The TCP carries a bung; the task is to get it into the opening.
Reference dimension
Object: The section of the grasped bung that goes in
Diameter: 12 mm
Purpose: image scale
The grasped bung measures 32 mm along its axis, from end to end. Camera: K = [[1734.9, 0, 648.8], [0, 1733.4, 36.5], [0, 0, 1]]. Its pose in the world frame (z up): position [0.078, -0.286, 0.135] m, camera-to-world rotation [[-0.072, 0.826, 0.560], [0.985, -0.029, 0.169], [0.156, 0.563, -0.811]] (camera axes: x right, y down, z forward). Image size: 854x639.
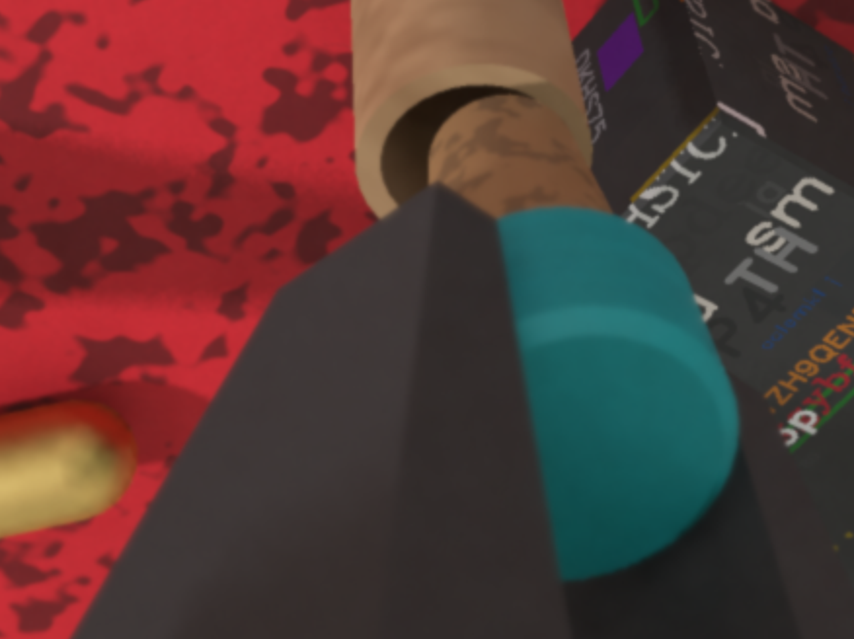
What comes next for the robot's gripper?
Tilt the bung's tail end 3° to the left and 10° further from the camera, pivoting on its tip. Shift the bung 1.8 mm to the left and 1.4 mm further from the camera. Then slide it straight in.

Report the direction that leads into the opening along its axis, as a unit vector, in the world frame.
[0.00, 0.00, -1.00]

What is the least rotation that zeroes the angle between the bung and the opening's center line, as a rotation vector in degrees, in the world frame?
[2, 11, 0]

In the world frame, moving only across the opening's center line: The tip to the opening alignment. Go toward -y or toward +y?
-y

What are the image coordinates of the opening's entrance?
[475, 160]

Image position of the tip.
[502, 161]

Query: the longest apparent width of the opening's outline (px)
189

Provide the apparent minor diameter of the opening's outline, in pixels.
147

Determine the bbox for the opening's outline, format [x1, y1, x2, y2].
[380, 84, 568, 232]

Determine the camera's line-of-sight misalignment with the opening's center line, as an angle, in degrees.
39

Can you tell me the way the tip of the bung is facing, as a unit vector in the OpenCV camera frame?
[-0.19, -0.40, 0.90]

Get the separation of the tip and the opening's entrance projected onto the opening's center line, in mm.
2.3

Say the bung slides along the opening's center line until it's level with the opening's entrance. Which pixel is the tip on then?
[499, 140]
